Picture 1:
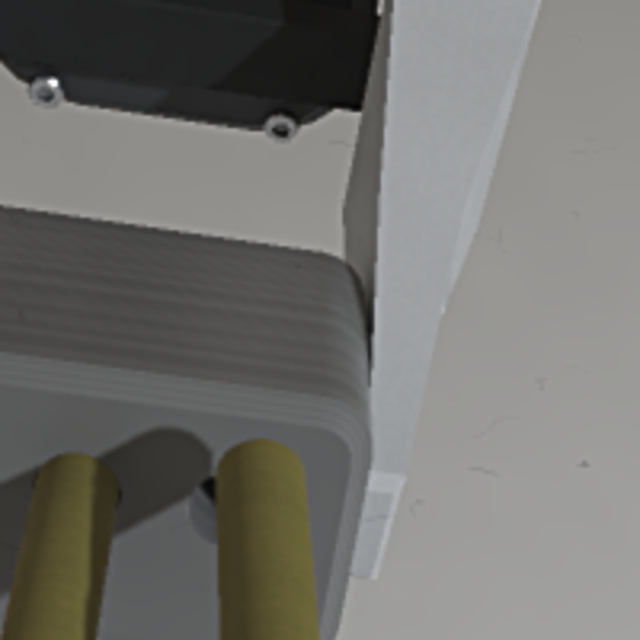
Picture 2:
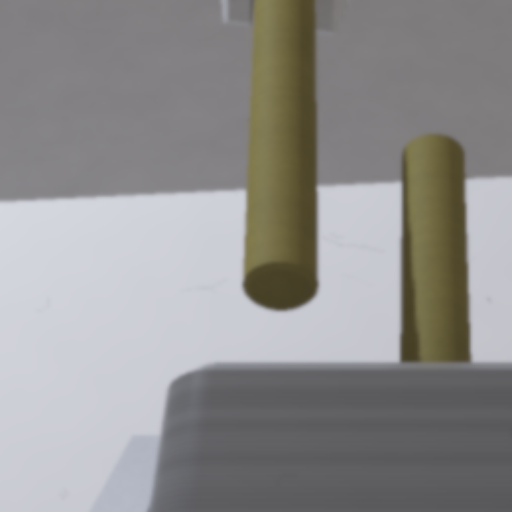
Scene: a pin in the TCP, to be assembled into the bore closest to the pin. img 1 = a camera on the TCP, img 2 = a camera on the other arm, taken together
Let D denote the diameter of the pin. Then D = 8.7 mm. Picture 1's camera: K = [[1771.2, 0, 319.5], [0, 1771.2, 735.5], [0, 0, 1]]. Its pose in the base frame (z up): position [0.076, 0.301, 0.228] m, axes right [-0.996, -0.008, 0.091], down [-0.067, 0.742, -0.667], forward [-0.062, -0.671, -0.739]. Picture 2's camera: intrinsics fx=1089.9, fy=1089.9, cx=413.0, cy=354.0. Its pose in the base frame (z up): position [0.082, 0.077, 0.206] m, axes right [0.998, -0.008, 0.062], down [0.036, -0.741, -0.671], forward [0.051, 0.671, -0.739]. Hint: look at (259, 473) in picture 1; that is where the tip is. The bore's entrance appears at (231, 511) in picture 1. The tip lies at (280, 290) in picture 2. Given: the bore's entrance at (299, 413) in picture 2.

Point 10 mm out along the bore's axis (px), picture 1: (227, 563)
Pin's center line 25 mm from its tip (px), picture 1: (269, 635)
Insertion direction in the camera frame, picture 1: [-0.01, -0.63, 0.78]
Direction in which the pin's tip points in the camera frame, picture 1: [-0.06, -0.67, 0.74]
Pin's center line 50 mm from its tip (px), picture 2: (284, 19)
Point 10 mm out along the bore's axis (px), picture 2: (304, 343)
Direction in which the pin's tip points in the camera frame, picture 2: [0.06, 0.80, -0.59]
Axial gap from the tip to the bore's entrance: 9.9 mm
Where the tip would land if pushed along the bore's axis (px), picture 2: (274, 363)
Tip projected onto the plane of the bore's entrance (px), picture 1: (261, 422)
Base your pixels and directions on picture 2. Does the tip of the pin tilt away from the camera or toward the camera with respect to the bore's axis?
Toward
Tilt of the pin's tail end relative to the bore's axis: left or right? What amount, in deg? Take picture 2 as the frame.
Left, 3°
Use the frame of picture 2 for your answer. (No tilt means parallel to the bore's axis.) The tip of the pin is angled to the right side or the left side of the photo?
It is angled to the right side.
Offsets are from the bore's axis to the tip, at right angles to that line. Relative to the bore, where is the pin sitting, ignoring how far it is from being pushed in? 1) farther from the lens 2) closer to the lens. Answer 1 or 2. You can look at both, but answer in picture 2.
2
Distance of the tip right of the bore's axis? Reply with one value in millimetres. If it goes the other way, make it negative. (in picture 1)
2.7
